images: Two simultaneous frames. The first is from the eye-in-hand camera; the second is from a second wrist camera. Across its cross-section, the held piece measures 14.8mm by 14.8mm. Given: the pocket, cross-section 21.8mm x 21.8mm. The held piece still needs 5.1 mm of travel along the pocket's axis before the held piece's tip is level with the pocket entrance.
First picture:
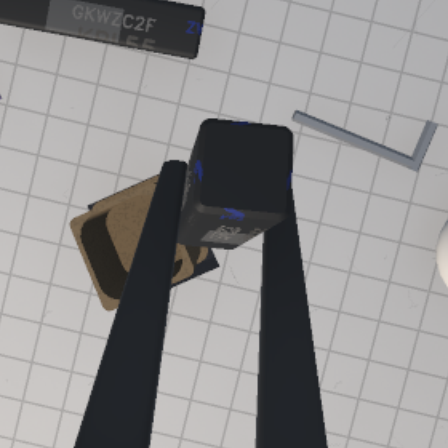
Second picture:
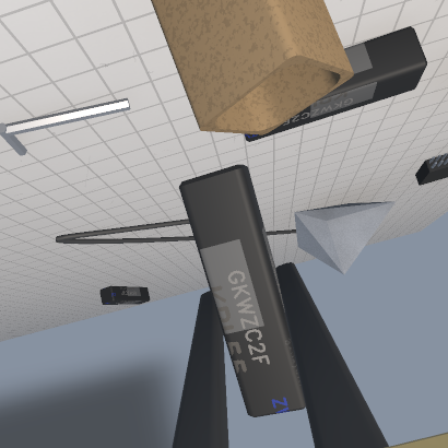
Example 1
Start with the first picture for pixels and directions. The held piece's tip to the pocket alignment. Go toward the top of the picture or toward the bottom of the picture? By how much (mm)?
8.0 mm down

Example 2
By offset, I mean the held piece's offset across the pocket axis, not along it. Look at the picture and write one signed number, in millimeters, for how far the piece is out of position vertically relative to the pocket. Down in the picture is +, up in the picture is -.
-8.0 mm

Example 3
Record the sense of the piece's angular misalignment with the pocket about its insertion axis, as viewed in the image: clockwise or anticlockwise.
clockwise

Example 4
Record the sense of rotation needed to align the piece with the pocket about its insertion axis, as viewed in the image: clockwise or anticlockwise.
anticlockwise

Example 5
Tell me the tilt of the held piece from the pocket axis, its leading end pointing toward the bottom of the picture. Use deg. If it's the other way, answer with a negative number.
12

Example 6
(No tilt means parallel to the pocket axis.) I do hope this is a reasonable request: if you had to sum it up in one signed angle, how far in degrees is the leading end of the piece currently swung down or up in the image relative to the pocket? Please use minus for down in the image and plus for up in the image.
-12°

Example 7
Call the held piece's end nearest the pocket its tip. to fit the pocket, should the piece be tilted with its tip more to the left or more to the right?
right

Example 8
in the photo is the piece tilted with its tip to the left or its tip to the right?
left

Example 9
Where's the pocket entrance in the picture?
(131, 246)

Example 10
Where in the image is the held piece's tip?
(208, 215)

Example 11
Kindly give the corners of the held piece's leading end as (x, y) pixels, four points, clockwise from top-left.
(184, 186), (237, 191), (233, 246), (178, 240)

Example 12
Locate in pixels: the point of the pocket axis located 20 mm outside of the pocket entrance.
(116, 259)

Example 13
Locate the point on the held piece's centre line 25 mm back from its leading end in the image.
(220, 199)

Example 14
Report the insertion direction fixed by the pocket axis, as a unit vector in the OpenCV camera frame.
[0.07, 0.10, 0.99]

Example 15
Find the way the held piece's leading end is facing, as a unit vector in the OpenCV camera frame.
[-0.07, 0.30, 0.95]

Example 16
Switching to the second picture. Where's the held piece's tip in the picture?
(213, 172)

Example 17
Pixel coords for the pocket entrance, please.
(277, 102)

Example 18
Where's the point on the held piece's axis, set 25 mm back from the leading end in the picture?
(243, 275)

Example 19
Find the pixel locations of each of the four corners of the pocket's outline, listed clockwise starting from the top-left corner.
(204, 127), (293, 59), (349, 76), (266, 132)

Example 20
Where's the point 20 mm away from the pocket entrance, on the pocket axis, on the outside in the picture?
(314, 195)

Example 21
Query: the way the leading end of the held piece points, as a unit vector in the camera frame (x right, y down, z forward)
[-0.28, -0.95, -0.16]

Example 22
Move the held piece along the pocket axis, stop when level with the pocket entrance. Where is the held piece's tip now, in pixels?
(205, 152)

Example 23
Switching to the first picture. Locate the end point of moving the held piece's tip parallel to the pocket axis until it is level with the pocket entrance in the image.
(209, 214)

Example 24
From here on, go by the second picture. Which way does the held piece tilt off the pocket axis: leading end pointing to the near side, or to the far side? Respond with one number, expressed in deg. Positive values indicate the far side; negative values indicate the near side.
-13

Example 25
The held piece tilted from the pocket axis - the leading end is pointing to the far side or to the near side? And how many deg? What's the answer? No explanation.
13° to the near side
